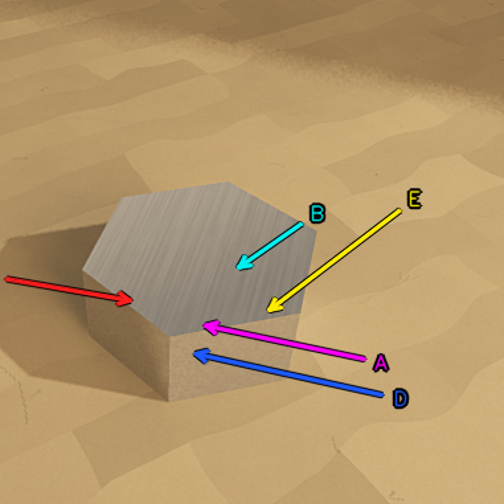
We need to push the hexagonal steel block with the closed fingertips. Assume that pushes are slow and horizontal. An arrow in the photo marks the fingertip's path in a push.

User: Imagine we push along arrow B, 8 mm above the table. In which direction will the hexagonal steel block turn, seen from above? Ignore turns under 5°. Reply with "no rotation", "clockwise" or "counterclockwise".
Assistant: no rotation
